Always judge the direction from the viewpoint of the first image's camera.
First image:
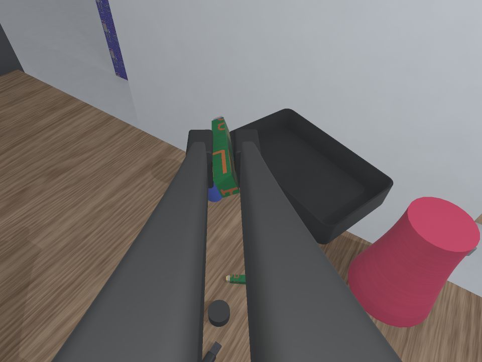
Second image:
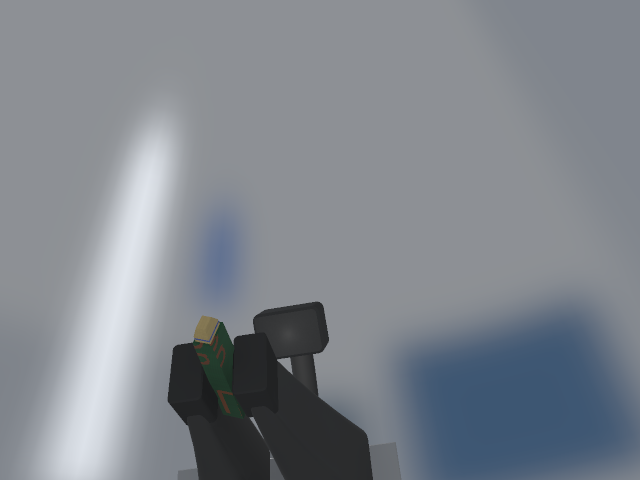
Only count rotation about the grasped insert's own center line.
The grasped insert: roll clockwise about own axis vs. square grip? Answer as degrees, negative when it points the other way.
-19
